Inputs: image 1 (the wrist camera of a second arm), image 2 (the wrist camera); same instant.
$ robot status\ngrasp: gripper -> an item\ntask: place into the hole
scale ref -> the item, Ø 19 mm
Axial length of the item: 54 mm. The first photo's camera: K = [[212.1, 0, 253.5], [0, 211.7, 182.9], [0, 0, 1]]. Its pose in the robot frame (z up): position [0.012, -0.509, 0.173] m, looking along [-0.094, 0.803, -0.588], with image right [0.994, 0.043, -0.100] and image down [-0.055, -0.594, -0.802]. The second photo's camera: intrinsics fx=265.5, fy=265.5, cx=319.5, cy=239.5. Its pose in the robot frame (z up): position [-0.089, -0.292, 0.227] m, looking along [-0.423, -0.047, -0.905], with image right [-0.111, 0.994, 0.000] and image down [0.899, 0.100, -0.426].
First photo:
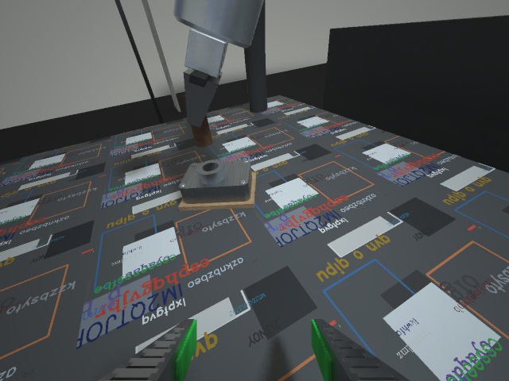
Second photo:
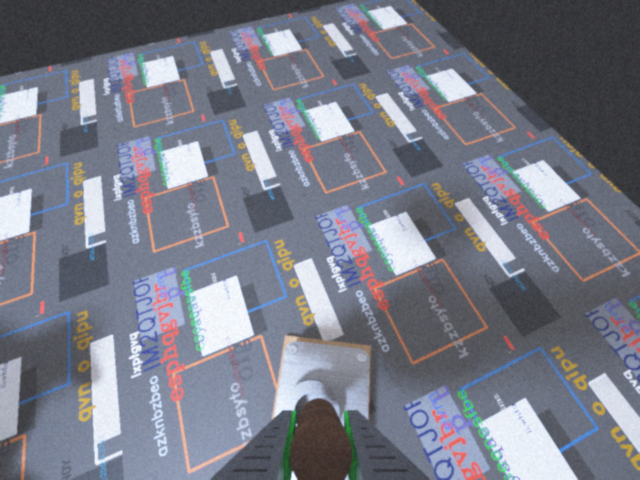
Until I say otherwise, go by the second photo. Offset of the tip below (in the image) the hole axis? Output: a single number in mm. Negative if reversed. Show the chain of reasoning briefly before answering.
Tip at (318, 420), hole at (310, 412)
Gap along the axis ≈ 28.3 mm
Pushed straight in, it lands at (318, 411)
Its miss has a component of 1.3 px toward the top of the picture
Scale that way ≈ 2.03 px/mm
Offset = 1.3 / 2.03 = 0.6 mm
Final answer: -0.6
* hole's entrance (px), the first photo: (210, 166)
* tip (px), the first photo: (204, 143)
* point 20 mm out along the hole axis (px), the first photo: (206, 152)
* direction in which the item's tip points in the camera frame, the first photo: [0.11, 0.81, 0.57]
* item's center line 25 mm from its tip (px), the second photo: (319, 432)
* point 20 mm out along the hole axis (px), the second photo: (309, 419)
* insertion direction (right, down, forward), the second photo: [0.00, 0.43, 0.90]
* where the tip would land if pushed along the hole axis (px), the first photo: (210, 164)
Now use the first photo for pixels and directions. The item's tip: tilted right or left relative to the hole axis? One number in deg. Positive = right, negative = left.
0
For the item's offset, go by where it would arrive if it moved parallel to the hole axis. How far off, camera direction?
4.7 mm too far from the camera.
